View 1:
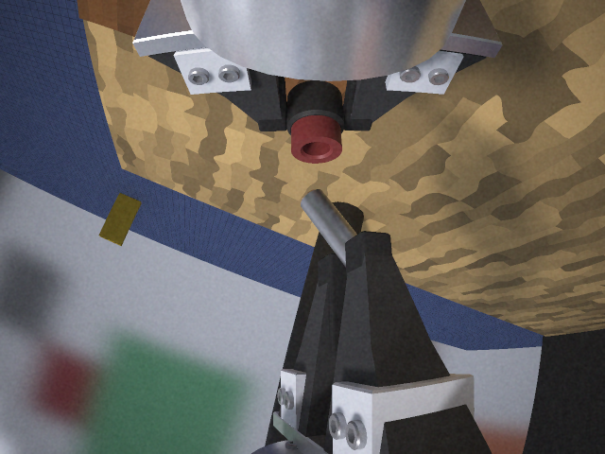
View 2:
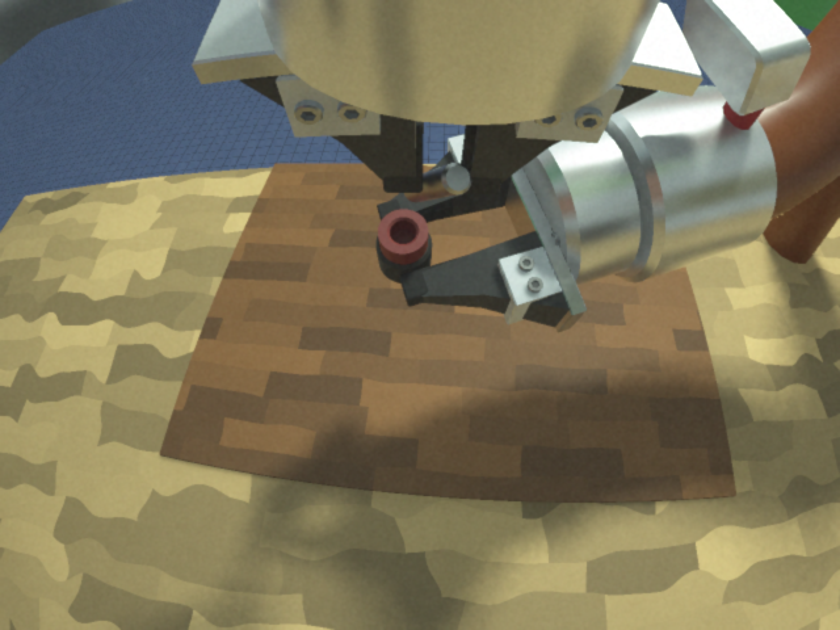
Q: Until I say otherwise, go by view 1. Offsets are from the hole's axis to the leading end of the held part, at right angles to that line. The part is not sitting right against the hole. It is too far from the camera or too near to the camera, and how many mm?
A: Too near to the camera, by 5.3 mm.
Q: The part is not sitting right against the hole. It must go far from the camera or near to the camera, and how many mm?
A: Far from the camera, by 5.3 mm.
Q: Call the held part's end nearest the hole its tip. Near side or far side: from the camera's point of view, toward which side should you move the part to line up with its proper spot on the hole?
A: Far side
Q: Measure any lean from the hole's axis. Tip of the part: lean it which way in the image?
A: Right
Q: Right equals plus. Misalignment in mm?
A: -2.4 mm
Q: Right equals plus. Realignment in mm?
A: 2.4 mm
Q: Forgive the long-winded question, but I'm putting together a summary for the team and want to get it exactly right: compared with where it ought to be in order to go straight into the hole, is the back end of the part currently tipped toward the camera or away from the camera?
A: Toward
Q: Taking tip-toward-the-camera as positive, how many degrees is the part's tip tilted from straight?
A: -9.9 degrees
